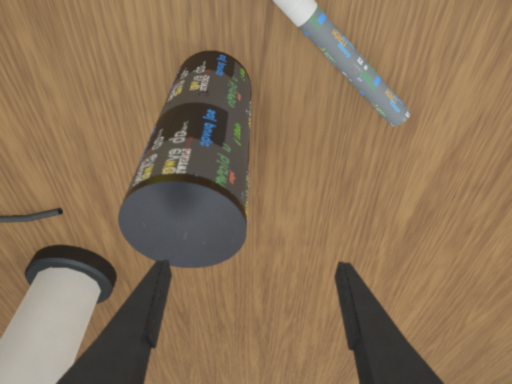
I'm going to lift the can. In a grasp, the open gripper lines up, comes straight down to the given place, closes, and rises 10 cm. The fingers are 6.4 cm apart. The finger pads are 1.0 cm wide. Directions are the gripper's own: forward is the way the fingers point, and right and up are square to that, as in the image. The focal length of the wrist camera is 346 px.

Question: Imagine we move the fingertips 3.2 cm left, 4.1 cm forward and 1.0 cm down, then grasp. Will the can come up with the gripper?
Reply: Yes

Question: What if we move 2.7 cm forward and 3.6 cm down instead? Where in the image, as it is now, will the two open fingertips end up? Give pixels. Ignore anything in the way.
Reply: (190, 265) and (315, 267)

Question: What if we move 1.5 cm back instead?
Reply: (162, 301) and (343, 303)
